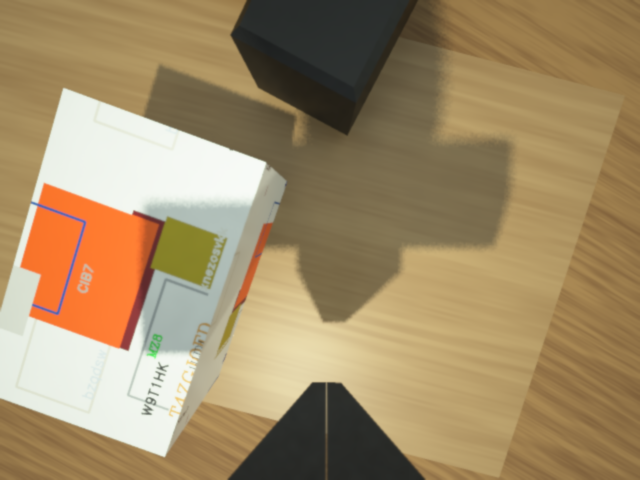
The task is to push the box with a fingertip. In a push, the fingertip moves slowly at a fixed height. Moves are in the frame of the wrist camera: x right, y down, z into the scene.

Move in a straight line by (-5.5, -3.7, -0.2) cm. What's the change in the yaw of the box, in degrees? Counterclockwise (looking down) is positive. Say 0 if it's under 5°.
0

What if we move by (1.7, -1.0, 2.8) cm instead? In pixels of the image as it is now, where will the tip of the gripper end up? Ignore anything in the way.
(361, 345)

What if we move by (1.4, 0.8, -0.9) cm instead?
(364, 429)
